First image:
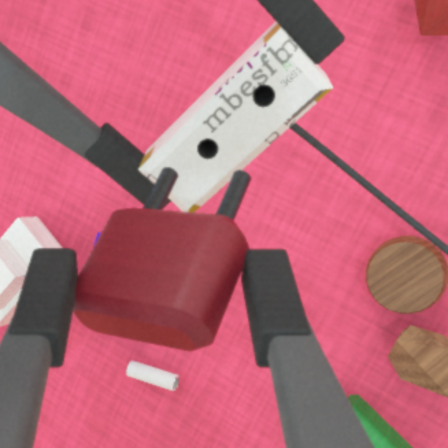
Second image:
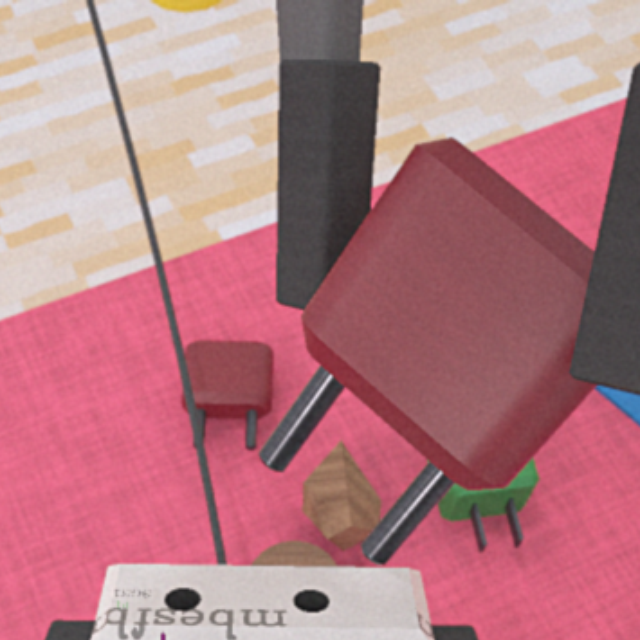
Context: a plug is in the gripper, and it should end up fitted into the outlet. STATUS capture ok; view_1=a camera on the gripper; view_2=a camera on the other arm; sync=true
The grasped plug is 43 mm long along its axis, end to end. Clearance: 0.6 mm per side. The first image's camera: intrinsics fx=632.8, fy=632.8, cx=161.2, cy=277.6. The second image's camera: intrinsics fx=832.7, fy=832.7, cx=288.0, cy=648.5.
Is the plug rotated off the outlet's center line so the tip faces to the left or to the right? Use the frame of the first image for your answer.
Right
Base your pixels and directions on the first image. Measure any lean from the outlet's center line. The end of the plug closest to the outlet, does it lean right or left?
It leans right.
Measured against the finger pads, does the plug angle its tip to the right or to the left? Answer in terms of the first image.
Right
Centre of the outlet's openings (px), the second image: (247, 600)
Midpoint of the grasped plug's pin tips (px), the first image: (205, 173)
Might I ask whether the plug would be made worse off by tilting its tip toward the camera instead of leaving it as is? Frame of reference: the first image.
Yes
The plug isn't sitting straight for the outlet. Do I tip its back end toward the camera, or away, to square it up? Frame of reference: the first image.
Toward
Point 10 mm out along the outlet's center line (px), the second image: (246, 545)
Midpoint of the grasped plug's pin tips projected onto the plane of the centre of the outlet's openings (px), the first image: (209, 152)
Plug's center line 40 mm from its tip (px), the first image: (139, 316)
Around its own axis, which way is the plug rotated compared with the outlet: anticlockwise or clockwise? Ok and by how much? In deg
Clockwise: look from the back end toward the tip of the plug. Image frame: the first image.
Clockwise, 32°
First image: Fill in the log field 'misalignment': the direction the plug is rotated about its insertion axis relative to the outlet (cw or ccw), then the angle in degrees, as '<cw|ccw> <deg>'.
cw 32
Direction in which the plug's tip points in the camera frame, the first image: [0.38, -0.81, 0.44]
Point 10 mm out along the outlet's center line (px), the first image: (234, 134)
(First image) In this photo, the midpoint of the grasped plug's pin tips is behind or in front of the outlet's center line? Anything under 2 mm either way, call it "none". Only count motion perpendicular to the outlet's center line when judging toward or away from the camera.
Behind
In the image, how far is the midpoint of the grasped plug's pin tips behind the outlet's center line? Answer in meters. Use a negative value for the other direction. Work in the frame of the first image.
0.008
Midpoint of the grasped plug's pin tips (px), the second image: (319, 510)
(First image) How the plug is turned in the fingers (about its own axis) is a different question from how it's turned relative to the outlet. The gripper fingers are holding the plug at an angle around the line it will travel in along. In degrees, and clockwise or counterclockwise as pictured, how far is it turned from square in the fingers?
23 degrees, counterclockwise
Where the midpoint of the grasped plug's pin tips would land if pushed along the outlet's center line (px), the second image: (314, 597)
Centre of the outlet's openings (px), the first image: (235, 123)
